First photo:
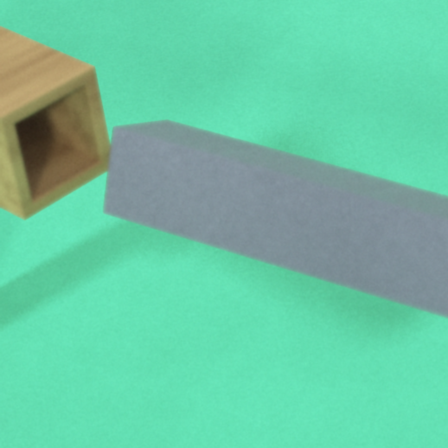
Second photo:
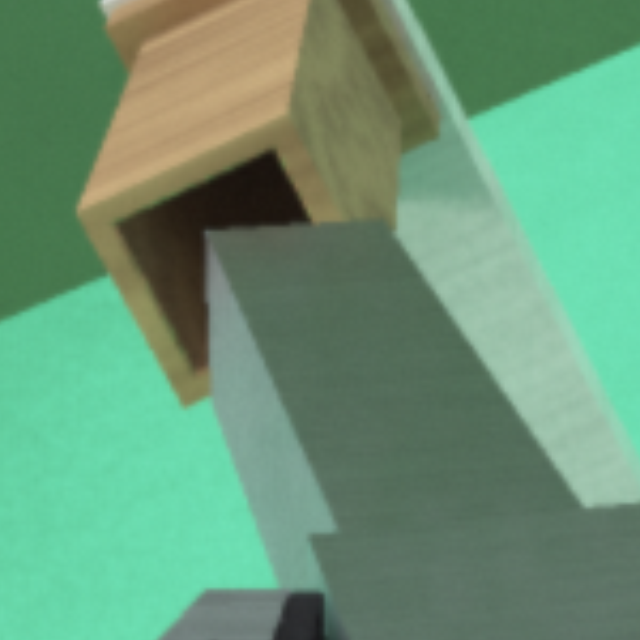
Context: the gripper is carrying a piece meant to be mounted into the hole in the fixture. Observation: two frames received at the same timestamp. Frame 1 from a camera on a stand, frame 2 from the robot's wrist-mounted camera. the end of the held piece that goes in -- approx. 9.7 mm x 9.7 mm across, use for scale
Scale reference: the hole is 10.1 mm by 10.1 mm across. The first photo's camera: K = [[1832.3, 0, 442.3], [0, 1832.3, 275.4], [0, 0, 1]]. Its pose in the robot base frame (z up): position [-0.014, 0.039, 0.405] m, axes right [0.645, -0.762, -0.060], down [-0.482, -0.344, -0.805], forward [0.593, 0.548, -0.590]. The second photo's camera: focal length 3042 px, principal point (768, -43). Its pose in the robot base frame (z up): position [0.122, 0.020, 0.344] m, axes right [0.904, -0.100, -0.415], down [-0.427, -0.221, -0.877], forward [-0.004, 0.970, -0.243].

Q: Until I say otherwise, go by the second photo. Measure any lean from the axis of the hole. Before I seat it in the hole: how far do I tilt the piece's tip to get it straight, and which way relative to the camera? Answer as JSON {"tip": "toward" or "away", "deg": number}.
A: {"tip": "toward", "deg": 6}
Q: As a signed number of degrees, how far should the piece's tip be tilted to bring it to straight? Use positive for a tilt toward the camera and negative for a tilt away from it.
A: +6°
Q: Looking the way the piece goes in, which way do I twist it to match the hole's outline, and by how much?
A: Counterclockwise, 25°
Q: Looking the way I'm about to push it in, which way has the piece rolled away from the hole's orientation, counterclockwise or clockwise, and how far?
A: Clockwise, 25°.
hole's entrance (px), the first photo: (59, 143)
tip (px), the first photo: (133, 164)
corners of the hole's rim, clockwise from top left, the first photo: (15, 124), (86, 85), (101, 161), (33, 201)
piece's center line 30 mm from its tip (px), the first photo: (364, 231)
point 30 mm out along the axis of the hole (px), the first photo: (249, 232)
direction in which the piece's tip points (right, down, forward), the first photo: [-0.87, -0.26, 0.42]
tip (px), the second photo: (296, 309)
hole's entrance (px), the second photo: (234, 262)
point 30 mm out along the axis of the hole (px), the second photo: (190, 461)
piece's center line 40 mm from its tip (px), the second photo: (420, 549)
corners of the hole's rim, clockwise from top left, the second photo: (114, 224), (274, 149), (353, 299), (195, 373)
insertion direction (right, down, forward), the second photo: [-0.10, -0.22, 0.97]
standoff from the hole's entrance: 7.9 mm
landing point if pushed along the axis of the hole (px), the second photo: (303, 263)
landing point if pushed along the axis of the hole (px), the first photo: (86, 143)
